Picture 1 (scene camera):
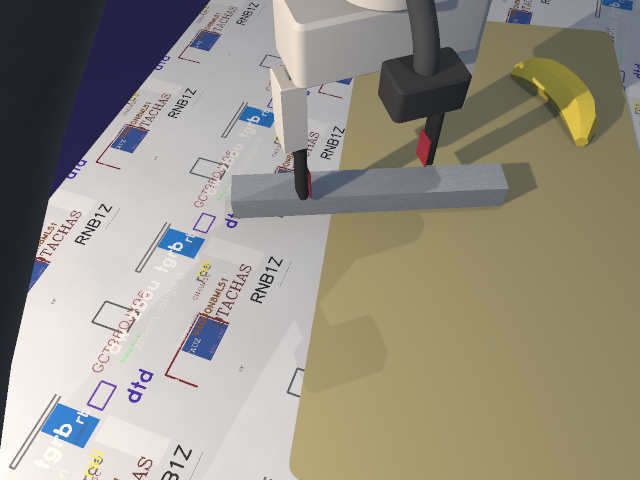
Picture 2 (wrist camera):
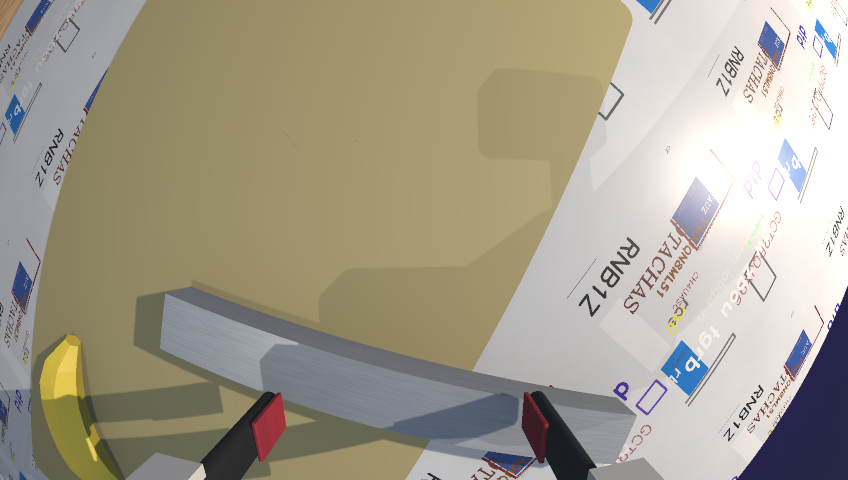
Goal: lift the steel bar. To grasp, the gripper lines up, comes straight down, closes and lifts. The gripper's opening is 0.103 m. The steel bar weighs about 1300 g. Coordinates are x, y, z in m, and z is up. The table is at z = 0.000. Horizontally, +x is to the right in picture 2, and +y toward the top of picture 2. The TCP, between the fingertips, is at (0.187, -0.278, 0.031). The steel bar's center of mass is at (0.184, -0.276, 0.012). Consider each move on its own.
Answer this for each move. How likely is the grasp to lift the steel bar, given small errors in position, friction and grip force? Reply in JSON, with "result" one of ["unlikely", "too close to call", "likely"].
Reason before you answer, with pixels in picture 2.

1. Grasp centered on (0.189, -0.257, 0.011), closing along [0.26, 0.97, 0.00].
Open fingertips: (382, 446) and (437, 244)
Their height above the table: 0.011 m
Way in: clear.
The fingers overlap it by 0.012 m from their tips.
Width at the pads: 0.029 m
Once gripped, the pads press on it head-on.
Weight: about 1300 g
Center of mass: (396, 391), 0.000 m horizontally from the middle of where it's gripped
The pads can hold that.
Answer: {"result": "likely"}

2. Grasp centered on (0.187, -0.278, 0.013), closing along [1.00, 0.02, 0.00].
Open fingertips: (296, 393) and (513, 393)
Their height above the table: 0.013 m
Way in: a finger hits the steel bar at (288, 400).
Answer: {"result": "unlikely"}
